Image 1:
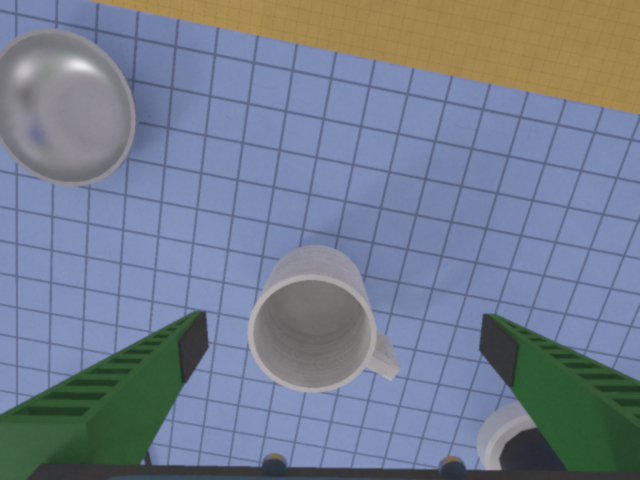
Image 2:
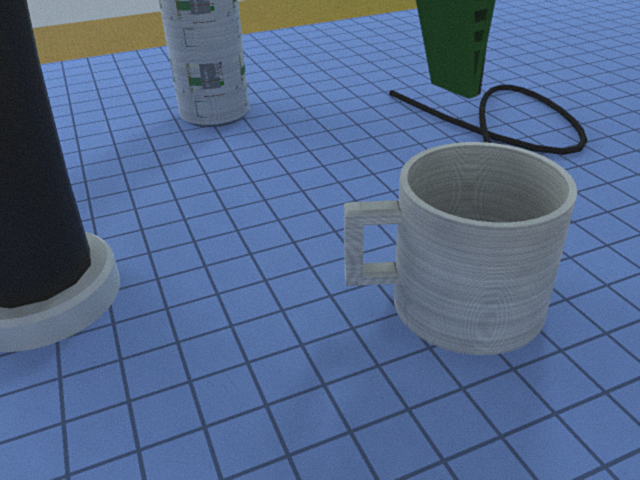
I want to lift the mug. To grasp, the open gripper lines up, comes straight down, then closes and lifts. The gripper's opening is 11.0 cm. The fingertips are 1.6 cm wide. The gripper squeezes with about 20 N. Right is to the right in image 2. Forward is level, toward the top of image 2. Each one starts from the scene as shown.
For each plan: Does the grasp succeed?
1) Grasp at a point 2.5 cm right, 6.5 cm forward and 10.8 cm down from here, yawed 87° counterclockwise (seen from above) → No
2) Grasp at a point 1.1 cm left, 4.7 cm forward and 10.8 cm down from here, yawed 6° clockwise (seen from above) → Yes
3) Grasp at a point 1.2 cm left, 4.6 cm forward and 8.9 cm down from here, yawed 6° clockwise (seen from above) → Yes
